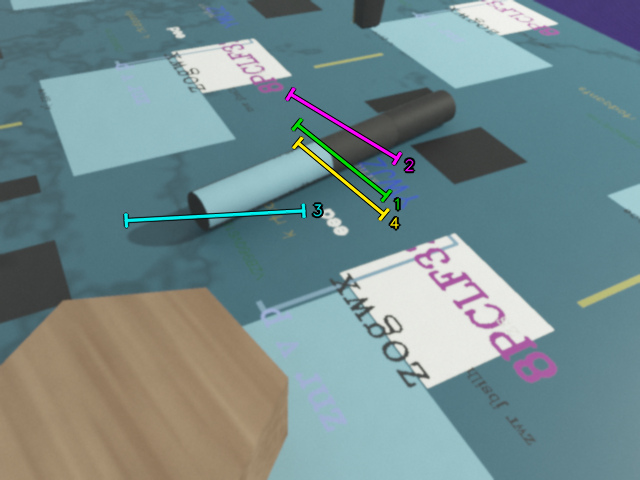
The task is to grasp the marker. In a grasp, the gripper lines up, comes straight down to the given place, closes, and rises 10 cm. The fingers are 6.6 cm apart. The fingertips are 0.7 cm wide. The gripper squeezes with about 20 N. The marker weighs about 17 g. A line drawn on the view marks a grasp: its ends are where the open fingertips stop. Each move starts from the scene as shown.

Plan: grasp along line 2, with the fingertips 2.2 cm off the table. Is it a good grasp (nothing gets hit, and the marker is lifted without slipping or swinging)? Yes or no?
No

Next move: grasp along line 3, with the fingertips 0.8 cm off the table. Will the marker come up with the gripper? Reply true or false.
false
